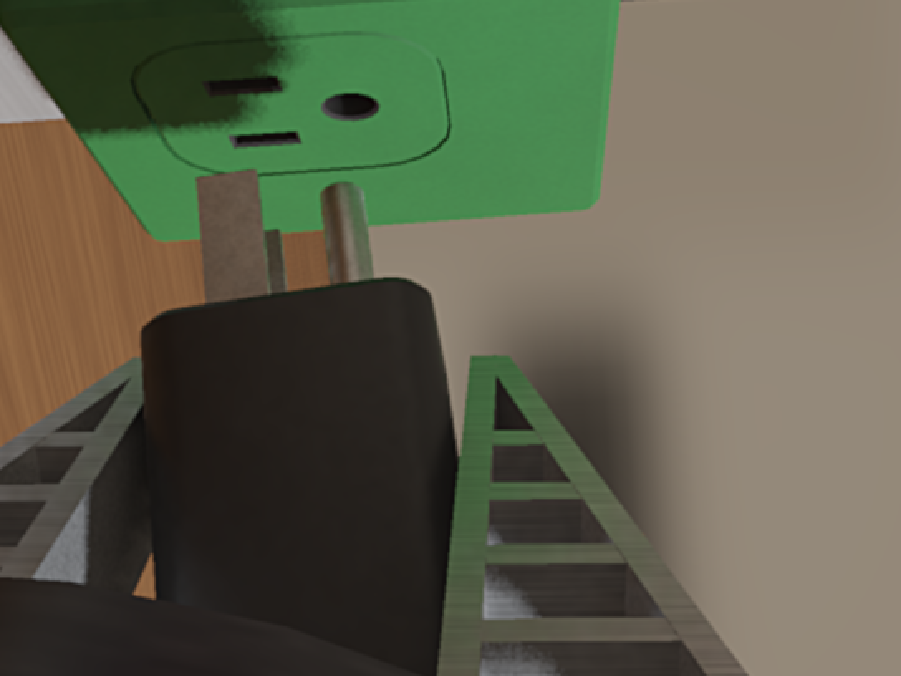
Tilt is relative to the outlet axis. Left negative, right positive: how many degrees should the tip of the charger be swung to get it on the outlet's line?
3.6°
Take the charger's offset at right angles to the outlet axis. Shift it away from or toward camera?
Away
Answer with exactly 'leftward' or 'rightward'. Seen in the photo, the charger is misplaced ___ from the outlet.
leftward
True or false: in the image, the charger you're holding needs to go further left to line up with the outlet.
False
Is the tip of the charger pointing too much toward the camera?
No
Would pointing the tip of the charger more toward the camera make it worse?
No
